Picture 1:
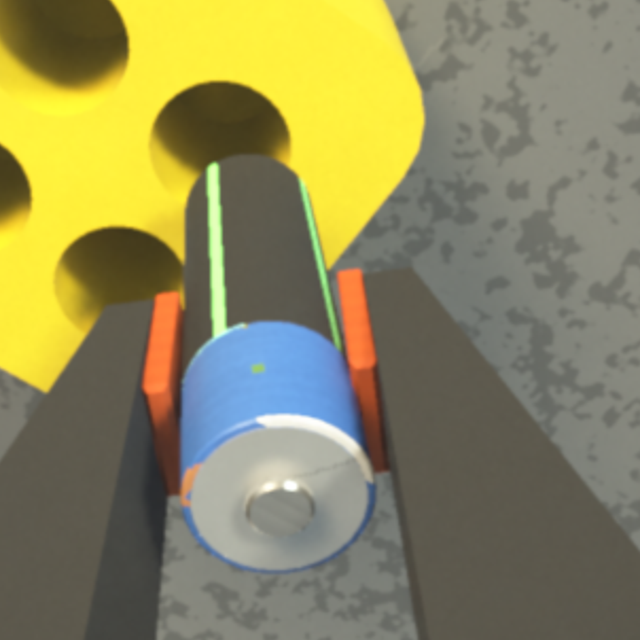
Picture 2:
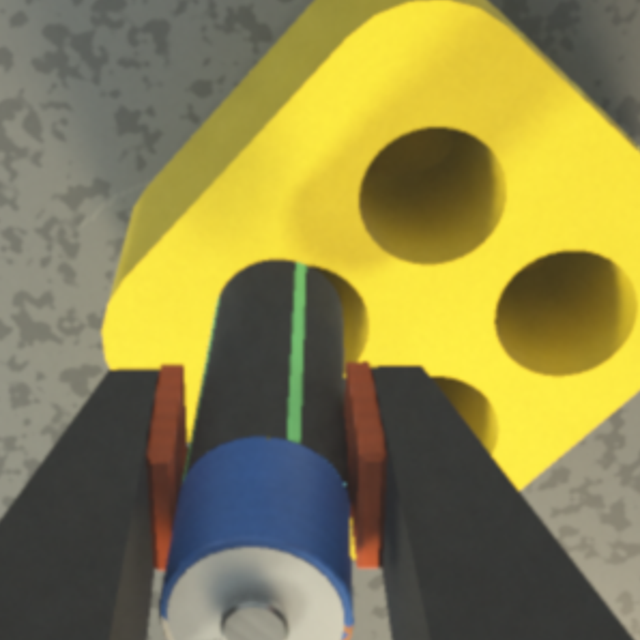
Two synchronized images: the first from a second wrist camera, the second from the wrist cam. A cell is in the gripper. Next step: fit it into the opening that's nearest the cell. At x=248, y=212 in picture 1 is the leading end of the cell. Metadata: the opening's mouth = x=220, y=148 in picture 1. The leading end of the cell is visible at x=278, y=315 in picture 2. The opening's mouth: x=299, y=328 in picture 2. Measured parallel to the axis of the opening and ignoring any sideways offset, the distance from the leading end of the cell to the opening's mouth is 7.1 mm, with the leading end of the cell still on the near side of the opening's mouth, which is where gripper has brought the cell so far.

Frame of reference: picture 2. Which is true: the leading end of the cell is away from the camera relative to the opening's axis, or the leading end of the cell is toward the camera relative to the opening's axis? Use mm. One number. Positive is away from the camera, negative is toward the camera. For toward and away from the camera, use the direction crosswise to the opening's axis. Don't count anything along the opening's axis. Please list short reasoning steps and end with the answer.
Picture 2: tip at x=278, y=315, opening at x=299, y=328
Picture 1: tip at x=248, y=212, opening at x=220, y=148
Let g be the gap along the axis, d the offset away from picture 2's camera, and s the offset to the right in picture 2
s ≈ -2.3 mm
In picture 2 it looks -1.5 mm out along the axis: 0.45 g + 0.89 d + 0.02 s = -1.5
In picture 1 it looks 6.8 mm out along the axis: 0.38 g - 0.89 d + 0.25 s = 6.8
Solving: g = 7.1 mm, d = -5.2 mm
=> -5.2

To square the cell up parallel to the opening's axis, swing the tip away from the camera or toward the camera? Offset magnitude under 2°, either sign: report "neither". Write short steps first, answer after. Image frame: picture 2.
If it were straight, the cell would be seen about 26° from end-on
It's seen about 26° from end-on
Its tail end leans 26 - 26 = 0°
=> neither

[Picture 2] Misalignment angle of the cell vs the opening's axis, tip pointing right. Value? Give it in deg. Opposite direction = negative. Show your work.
Tip at x=278, y=315
50 mm back along its center line: x=255, y=619
If it were straight, that would be at x=291, y=621
The difference has a component of 35.6 px left
At about 13.76 px/mm, that's 35.6 / 13.76 = 2.6 mm
Its tail end leans asin(2.6 / 50) = 3° that way, so its tip points right
=> +3
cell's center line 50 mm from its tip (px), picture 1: x=279, y=500
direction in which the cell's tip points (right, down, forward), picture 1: [-0.03, -0.41, 0.91]
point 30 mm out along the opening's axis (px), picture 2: x=310, y=470
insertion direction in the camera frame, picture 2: [0.03, -0.42, 0.91]
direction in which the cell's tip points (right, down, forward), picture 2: [0.08, -0.42, 0.91]
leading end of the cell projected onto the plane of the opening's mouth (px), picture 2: x=277, y=288
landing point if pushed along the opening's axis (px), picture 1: x=248, y=186

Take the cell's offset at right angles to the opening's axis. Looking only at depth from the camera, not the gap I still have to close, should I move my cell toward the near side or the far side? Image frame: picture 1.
Toward the near side.

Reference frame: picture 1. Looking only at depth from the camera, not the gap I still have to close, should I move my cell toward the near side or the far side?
Toward the near side.
